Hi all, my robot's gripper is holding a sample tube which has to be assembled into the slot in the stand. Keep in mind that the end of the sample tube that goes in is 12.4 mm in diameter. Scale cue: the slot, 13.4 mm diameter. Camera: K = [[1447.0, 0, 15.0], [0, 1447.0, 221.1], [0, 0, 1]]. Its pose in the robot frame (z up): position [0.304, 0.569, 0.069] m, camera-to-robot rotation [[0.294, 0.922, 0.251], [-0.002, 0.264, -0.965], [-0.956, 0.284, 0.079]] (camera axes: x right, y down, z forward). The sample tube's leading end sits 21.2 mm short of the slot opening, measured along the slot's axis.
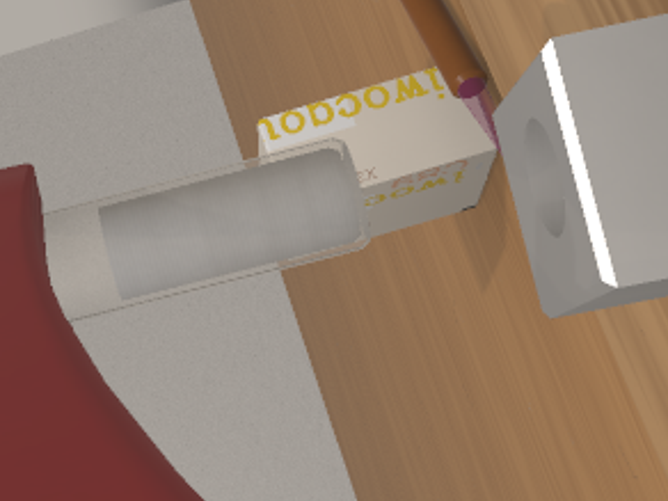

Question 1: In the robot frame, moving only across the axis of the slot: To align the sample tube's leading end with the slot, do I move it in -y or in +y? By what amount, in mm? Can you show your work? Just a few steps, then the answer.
Move down in the image ≈ 2.6 mm, along [0.95, 0.29, 0.09]
Move away from the camera ≈ 7.2 mm, along [0.29, -0.96, -0.01]
y: 2.6 × 0.29 + 7.2 × -0.96 = -6.2 mm
Answer: -y, 6.2 mm
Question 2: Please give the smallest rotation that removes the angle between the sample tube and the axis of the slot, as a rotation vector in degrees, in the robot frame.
[-1, -3, 0]
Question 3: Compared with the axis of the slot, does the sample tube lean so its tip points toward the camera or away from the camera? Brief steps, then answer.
If it were straight, the sample tube would be seen about 82° from end-on
It's seen about 84° from end-on
Its rear end leans 84 - 82 = 2° away from the camera, so its tip points toward the camera
Answer: Toward
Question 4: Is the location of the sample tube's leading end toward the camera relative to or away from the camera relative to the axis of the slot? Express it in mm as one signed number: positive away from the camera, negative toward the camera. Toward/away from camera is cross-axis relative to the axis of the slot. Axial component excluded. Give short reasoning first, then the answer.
Tip at (356, 191), slot at (544, 177)
Gap along the axis ≈ 21.2 mm
Pushed straight in, it lands at (556, 150)
Its miss has a component of 18.1 px toward the camera
Scale that way ≈ 2.52 px/mm
Offset = 18.1 / 2.52 = 7.2 mm
Answer: -7.2
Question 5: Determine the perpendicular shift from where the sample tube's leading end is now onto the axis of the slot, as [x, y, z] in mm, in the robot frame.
[4.6, -6.1, 0.1]
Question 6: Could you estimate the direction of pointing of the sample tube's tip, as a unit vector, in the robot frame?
[0.02, 0.05, -1.00]
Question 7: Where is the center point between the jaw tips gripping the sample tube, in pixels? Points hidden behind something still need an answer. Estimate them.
(15, 266)
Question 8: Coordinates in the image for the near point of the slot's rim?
(560, 174)
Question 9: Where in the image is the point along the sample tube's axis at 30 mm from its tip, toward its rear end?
(85, 260)
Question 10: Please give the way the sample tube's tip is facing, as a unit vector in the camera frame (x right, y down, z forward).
[0.96, -0.25, -0.13]
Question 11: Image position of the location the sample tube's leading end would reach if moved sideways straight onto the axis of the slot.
(352, 216)
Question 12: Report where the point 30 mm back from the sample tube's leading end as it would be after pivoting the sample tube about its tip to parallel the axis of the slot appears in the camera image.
(81, 246)
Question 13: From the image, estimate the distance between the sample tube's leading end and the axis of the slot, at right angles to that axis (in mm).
7.7 mm
